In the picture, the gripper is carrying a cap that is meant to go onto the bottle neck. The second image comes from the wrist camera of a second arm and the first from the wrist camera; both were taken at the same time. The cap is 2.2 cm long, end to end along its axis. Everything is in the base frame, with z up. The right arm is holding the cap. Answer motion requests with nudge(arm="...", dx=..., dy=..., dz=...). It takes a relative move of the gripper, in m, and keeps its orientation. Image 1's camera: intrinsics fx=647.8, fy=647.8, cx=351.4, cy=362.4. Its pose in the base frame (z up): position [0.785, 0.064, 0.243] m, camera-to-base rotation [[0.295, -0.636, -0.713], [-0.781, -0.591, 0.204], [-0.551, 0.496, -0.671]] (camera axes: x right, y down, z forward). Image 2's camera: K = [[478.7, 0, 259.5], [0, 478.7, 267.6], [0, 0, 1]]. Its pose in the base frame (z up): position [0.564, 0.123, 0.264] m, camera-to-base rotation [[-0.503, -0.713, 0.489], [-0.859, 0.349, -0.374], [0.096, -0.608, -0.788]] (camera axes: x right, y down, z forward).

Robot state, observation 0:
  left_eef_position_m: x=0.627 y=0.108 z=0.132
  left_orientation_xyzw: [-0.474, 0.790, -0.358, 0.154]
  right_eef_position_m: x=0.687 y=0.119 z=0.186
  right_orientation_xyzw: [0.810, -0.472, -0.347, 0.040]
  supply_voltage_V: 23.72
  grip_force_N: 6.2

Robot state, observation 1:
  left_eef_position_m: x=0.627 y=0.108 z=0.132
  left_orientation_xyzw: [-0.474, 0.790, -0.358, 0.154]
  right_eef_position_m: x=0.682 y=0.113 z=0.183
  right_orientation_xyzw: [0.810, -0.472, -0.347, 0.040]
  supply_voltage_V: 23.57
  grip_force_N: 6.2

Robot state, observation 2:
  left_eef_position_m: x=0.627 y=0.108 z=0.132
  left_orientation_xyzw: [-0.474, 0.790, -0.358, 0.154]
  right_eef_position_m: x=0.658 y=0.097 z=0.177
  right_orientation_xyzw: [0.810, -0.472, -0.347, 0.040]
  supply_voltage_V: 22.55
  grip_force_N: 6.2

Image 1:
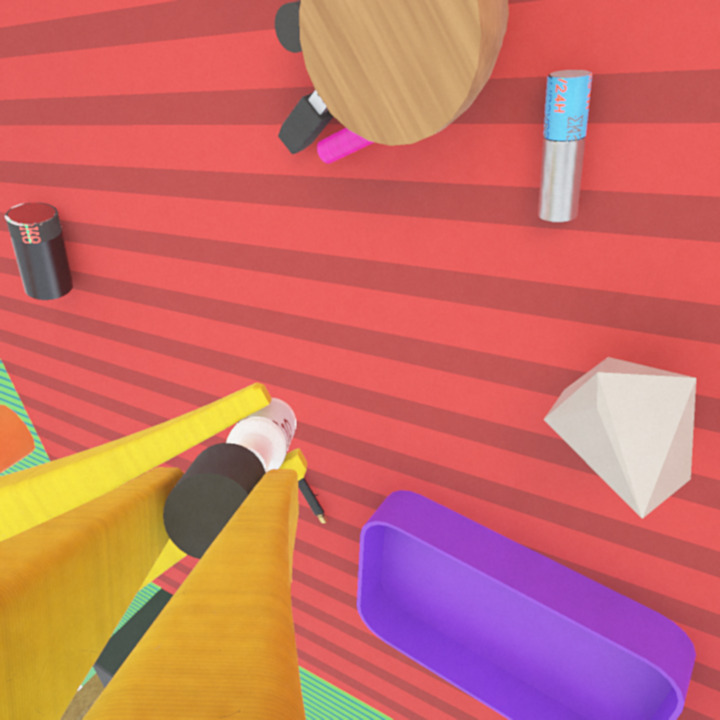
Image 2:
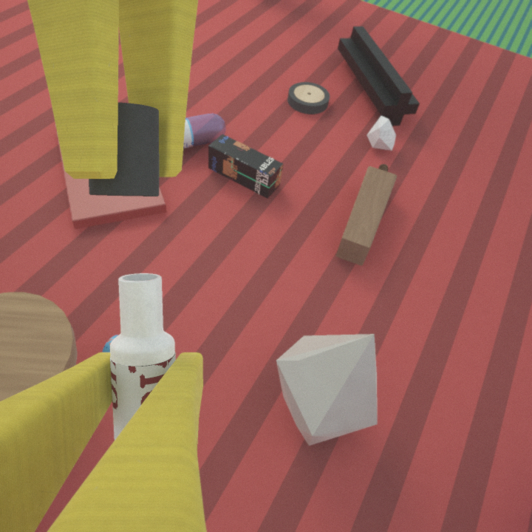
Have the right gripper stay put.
nudge(arm="right", dx=0.000, dy=0.000, dz=0.000)

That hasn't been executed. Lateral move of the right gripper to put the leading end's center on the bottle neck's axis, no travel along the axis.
nudge(arm="right", dx=-0.003, dy=-0.002, dz=0.002)
